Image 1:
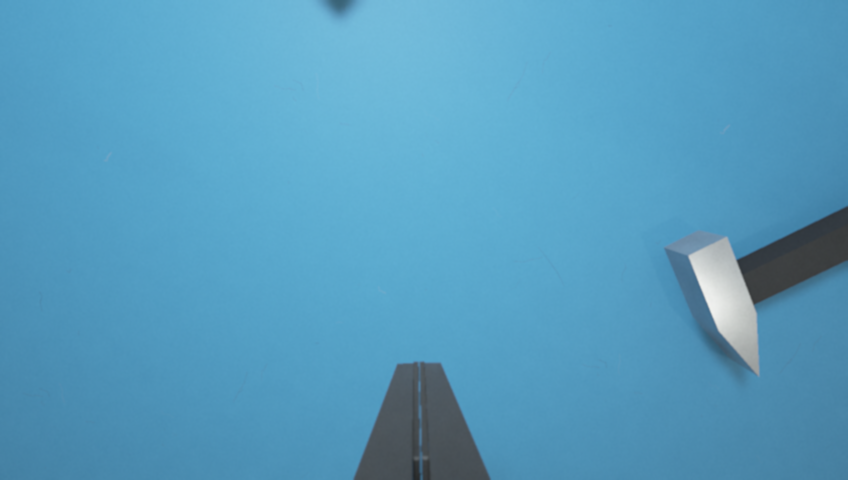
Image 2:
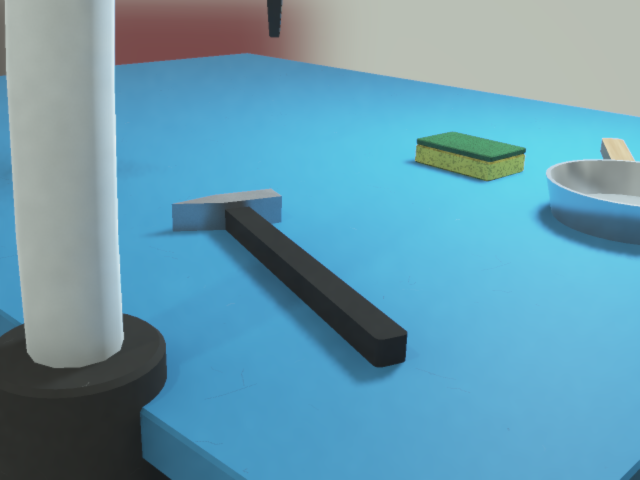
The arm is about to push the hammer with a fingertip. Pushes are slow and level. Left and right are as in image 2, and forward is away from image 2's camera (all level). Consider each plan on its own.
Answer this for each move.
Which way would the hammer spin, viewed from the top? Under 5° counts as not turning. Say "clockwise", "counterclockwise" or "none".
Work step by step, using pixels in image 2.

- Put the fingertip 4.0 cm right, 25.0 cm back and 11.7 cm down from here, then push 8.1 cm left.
Center of mass: (244, 218)
Path: (309, 241) to (197, 238)
Looking along the push, its line passes 5.6 cm left of the center of mass.
Pushing on the left turns it clockwise.
Answer: clockwise

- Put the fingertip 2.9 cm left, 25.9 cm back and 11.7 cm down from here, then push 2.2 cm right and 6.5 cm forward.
Center of mass: (244, 218)
Path: (213, 242) to (251, 214)
Looking along the push, its line passes 0.5 cm right of the center of mass.
Pushing on the right turns it counterclockwise.
Answer: counterclockwise

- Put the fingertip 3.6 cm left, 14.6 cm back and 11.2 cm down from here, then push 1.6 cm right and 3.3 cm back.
Center of mass: (244, 218)
Path: (221, 190) to (237, 202)
The line of the push goes through the center of mass.
That leaves almost no lever to turn it.
Answer: none

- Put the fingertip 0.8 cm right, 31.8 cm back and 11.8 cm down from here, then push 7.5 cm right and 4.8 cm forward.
Center of mass: (244, 218)
Path: (258, 277) to (369, 253)
Looking along the push, its line passes 11.5 cm right of the center of mass.
Pushing on the right turns it counterclockwise.
Answer: counterclockwise

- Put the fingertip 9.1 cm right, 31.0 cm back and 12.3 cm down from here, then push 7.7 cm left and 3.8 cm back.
Center of mass: (244, 218)
Path: (385, 283) to (265, 304)
Looking along the push, its line passes 15.0 cm left of the center of mass.
Pushing on the left turns it clockwise.
Answer: clockwise

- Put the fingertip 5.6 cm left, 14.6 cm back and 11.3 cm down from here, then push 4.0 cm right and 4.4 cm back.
Center of mass: (244, 218)
Path: (197, 190) to (239, 207)
The line of the push goes through the center of mass.
That leaves almost no lever to turn it.
Answer: none
